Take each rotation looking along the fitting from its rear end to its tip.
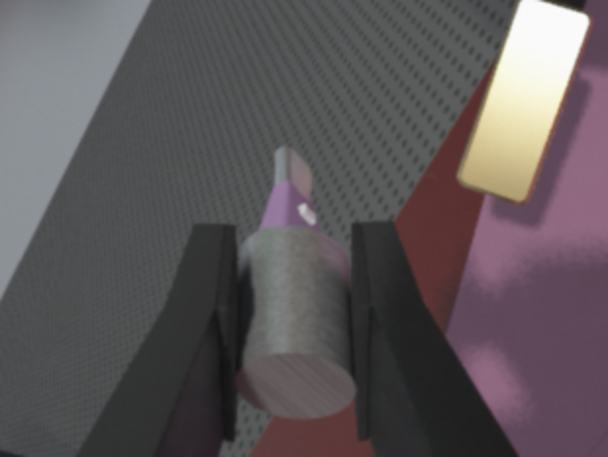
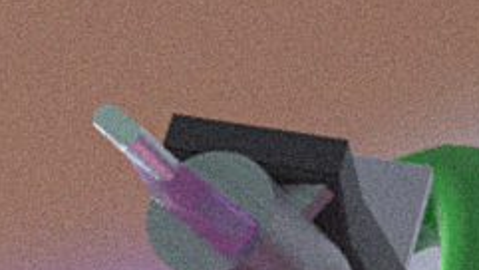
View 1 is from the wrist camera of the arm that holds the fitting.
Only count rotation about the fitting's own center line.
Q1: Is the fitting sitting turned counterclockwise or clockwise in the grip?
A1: Counterclockwise
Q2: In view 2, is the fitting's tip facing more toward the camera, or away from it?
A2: Toward
